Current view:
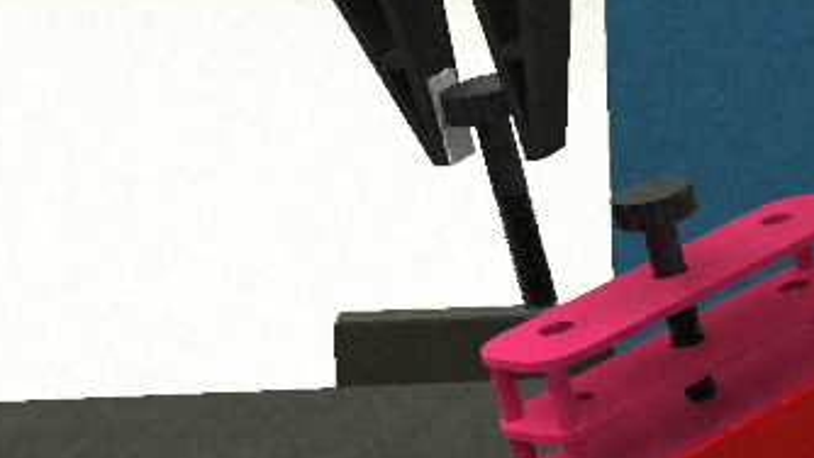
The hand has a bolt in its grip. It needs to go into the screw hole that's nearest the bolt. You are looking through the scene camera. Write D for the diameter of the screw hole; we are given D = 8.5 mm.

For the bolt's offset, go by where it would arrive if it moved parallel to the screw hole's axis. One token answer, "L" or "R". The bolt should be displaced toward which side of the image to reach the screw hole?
R

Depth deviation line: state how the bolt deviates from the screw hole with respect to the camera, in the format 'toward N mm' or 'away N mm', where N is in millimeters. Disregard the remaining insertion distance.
toward 3.0 mm

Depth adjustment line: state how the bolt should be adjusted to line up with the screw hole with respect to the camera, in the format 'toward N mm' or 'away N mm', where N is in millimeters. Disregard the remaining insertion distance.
away 3.0 mm
